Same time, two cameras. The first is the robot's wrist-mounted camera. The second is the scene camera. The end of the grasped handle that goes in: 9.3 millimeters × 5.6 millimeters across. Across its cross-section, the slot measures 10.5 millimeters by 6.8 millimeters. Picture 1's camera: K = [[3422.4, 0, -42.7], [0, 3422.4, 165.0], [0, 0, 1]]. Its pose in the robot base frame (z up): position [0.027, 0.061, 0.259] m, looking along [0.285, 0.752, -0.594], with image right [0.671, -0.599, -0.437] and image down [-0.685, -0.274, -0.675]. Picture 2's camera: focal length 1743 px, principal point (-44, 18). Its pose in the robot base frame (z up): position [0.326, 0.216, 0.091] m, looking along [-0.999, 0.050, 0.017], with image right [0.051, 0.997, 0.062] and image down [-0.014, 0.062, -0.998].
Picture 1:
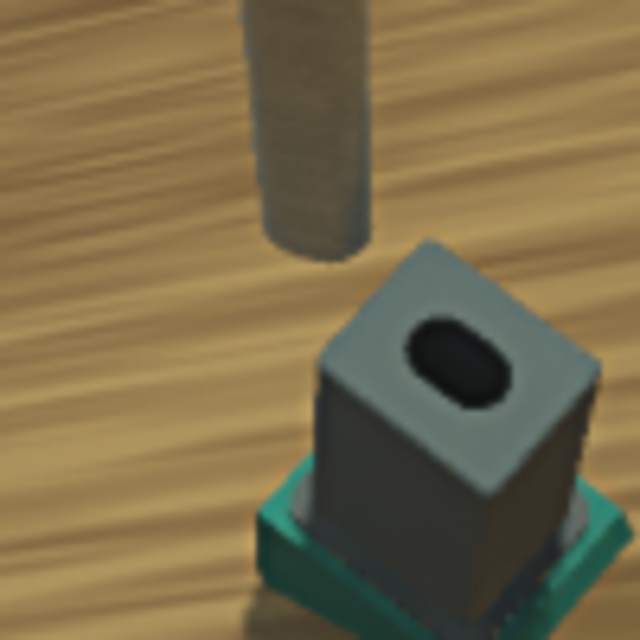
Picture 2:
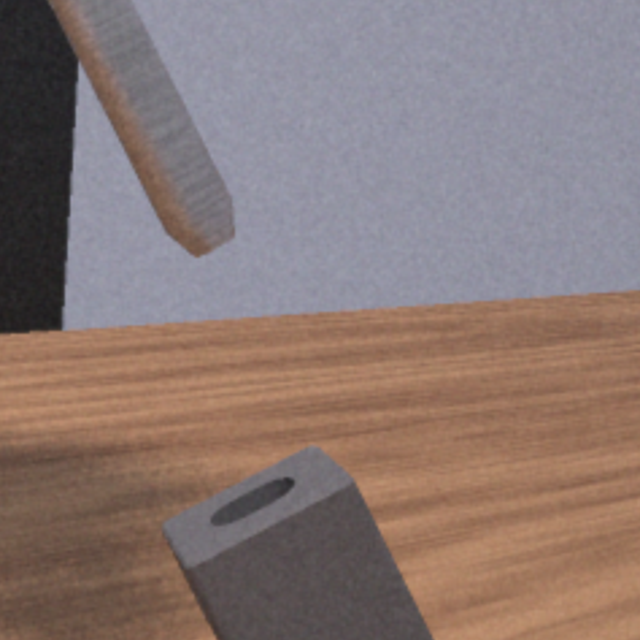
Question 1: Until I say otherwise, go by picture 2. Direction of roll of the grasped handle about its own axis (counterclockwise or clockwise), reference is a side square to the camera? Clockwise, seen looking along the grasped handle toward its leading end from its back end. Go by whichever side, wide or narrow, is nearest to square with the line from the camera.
Counterclockwise
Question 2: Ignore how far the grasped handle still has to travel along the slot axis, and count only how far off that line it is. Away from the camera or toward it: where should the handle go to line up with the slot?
Toward it
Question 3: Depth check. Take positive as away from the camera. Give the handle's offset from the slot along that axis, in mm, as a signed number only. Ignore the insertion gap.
+9.4
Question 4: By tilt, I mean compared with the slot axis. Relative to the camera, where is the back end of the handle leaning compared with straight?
Away from the camera
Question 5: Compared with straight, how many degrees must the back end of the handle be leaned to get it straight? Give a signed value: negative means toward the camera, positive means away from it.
-4°
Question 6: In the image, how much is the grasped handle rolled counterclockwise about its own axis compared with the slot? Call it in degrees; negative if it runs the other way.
+27
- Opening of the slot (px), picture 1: (458, 363)
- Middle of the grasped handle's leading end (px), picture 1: (318, 243)
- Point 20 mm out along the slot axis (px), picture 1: (471, 270)
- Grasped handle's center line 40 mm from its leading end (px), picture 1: (305, 33)
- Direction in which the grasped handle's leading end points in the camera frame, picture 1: [0.12, 0.40, 0.91]
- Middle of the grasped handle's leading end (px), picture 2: (214, 247)
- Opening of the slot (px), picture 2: (252, 501)
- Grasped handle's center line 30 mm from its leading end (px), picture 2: (98, 15)
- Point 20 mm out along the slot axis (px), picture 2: (172, 340)
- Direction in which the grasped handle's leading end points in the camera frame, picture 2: [0.45, 0.89, -0.05]
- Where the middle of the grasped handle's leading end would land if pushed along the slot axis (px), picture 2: (312, 442)
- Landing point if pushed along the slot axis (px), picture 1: (313, 362)
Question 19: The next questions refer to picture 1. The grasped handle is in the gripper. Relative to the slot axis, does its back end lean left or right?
Left
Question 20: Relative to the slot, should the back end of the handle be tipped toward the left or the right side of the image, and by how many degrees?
Toward the right side, 2 degrees
